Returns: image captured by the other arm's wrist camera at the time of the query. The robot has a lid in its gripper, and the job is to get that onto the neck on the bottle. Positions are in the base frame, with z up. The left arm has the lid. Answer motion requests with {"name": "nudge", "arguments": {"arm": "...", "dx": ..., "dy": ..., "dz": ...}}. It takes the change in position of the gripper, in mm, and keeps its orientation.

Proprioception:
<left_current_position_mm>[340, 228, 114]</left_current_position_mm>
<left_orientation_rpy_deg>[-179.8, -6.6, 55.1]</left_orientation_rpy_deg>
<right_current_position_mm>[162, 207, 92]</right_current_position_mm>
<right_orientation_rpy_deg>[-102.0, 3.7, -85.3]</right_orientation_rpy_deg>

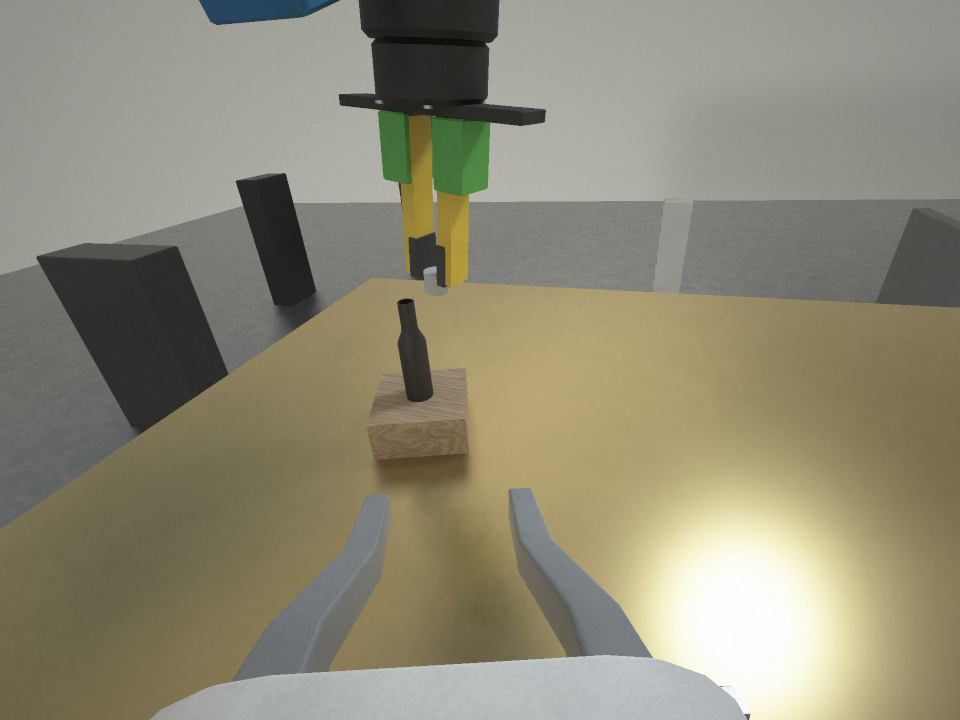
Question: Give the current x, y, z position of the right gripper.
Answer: [162, 207, 92]
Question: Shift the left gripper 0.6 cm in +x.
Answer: {"name": "nudge", "arguments": {"arm": "left", "dx": 6, "dy": 0, "dz": 0}}
